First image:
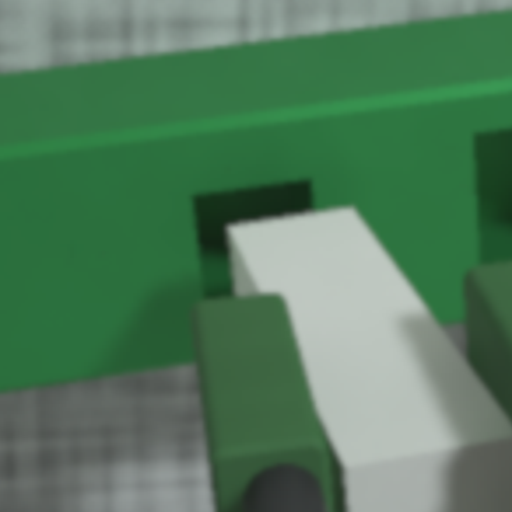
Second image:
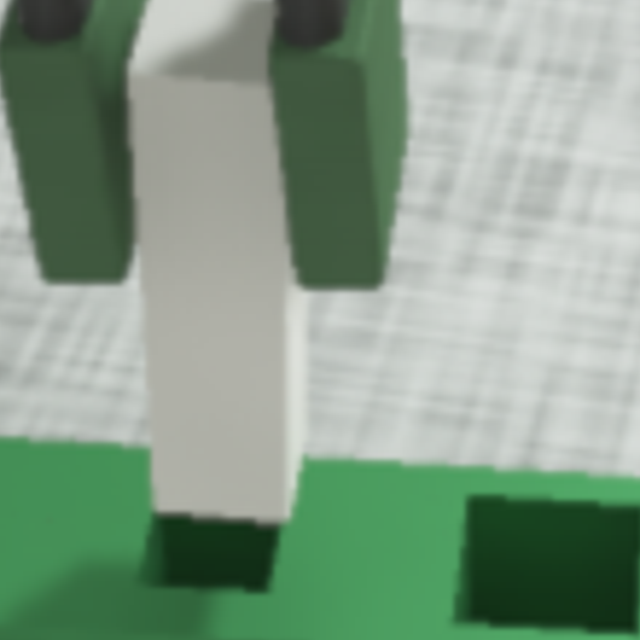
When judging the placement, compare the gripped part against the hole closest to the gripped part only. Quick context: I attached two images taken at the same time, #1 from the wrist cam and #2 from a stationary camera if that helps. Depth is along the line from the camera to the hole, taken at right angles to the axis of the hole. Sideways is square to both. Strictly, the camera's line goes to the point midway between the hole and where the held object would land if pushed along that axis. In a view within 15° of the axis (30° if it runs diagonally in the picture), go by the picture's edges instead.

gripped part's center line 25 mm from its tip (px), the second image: (225, 277)
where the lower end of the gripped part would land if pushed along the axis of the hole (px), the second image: (237, 544)
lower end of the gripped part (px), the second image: (231, 470)

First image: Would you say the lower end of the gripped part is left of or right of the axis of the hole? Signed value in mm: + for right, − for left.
2.5
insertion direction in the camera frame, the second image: [-0.05, 0.69, 0.72]
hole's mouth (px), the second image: (212, 542)

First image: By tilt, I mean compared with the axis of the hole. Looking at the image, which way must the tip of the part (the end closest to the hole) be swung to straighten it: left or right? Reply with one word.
right

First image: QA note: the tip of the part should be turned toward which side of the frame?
Right
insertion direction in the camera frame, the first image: [-0.16, -0.32, 0.93]
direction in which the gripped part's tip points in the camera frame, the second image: [-0.09, 0.70, 0.71]
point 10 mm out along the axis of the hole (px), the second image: (205, 472)
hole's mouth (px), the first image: (257, 242)
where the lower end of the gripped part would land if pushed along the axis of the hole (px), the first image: (280, 239)
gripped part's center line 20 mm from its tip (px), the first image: (339, 352)
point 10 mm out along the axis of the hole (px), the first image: (271, 276)
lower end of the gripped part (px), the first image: (296, 275)
